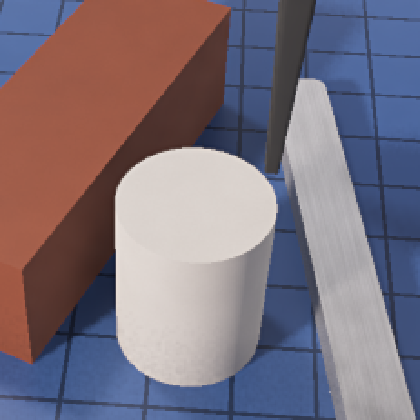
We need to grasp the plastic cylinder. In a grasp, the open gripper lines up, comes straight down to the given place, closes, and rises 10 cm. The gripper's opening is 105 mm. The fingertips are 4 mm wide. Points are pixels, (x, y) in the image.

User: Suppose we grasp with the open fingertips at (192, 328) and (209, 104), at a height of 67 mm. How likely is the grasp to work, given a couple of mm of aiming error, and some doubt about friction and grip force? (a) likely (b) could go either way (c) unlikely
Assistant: b
